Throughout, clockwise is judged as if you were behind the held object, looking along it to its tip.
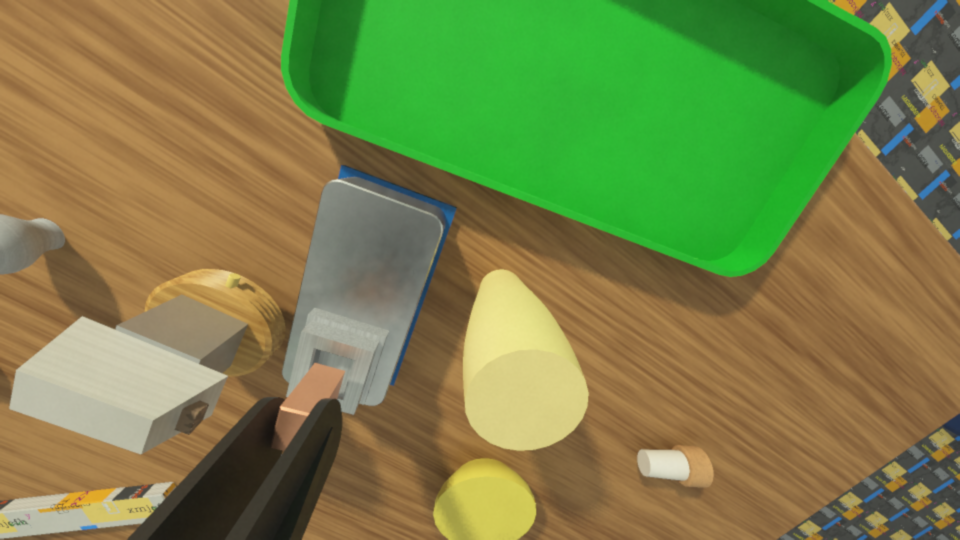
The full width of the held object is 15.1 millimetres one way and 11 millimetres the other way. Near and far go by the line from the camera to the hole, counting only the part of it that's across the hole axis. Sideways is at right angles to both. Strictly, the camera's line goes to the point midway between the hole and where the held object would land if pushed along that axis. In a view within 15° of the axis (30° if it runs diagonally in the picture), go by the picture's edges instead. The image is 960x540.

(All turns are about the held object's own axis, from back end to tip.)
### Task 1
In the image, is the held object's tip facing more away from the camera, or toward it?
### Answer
away
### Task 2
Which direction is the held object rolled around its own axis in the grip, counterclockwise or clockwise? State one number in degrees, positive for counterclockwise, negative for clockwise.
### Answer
-17
